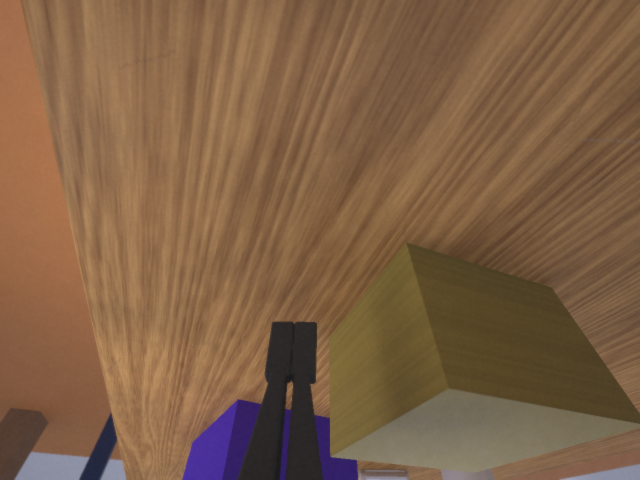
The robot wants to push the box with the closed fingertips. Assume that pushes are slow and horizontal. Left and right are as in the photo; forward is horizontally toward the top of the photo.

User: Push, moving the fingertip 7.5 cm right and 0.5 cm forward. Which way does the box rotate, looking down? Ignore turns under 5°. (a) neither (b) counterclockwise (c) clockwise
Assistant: c

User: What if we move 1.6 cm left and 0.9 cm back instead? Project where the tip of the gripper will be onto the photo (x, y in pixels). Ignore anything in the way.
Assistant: (260, 336)

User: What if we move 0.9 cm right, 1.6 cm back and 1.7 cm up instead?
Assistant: (315, 385)

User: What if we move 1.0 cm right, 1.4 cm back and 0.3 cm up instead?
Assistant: (319, 348)

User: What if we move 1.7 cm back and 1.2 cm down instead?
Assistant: (298, 323)
